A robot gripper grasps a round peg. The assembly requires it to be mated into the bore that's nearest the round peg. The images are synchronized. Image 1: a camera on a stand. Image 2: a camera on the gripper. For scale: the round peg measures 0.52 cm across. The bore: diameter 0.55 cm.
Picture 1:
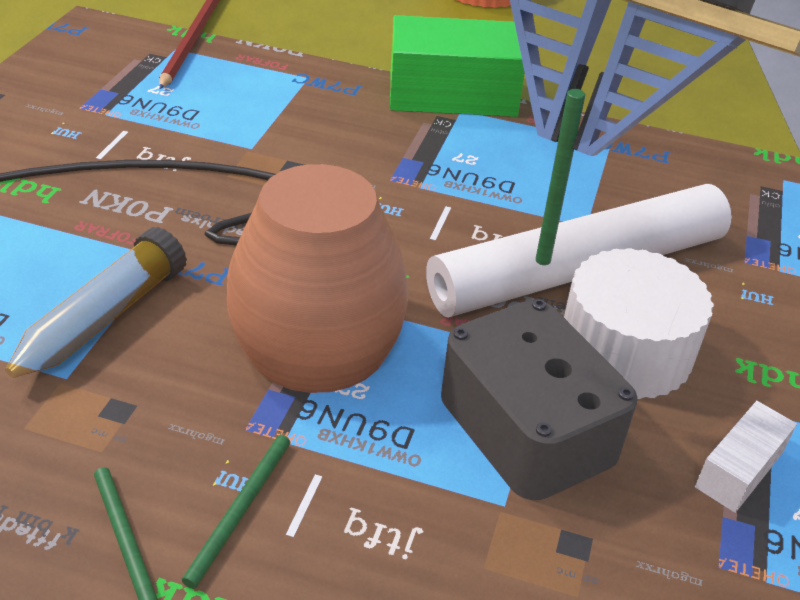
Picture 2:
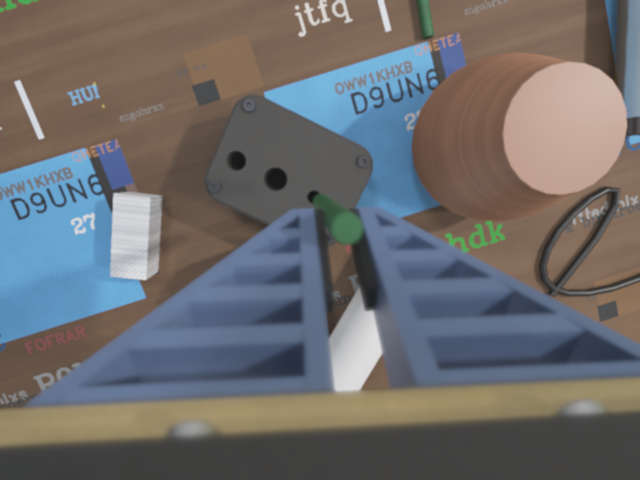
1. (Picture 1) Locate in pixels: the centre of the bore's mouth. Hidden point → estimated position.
[529, 337]
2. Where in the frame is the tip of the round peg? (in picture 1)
[543, 260]
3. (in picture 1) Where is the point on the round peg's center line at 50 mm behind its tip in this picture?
[569, 128]
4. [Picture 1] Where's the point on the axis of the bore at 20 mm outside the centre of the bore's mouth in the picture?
[538, 294]
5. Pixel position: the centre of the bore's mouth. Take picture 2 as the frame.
[313, 197]
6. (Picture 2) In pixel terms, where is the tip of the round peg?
[320, 202]
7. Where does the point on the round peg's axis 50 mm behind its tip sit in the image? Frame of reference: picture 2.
[338, 220]
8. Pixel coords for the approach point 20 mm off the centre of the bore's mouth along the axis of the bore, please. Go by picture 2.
[316, 200]
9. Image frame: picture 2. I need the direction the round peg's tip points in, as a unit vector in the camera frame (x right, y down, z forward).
[-0.06, -0.16, 0.98]
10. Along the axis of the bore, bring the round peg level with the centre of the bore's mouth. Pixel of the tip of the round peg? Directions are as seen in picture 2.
[315, 196]
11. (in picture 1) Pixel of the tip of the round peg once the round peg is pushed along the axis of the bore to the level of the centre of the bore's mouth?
[527, 337]
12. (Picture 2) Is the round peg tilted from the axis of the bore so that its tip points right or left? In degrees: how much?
0 deg
